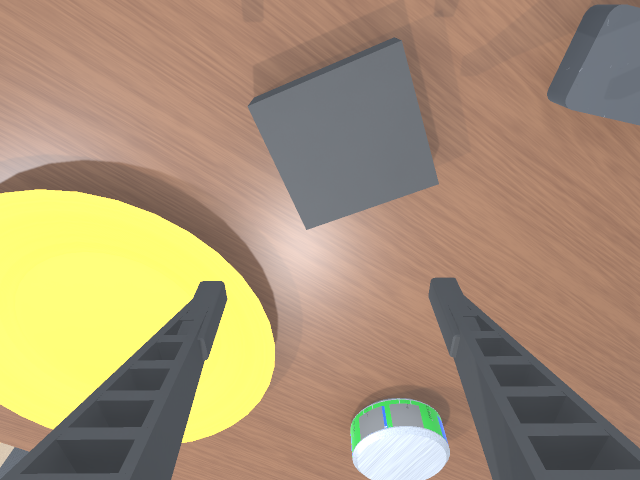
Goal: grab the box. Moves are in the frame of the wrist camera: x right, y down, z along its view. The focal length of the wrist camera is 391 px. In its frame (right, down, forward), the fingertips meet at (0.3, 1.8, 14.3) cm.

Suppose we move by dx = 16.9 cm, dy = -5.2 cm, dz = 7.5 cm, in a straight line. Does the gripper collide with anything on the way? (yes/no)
no
